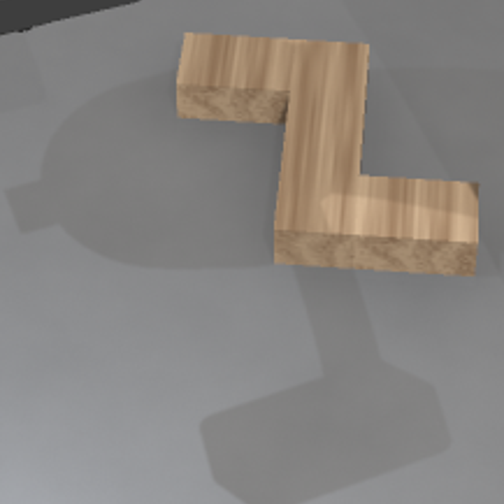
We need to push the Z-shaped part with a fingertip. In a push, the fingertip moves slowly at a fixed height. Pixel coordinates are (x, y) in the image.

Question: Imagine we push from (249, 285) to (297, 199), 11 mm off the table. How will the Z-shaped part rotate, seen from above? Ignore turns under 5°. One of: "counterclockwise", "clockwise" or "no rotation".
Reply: no rotation
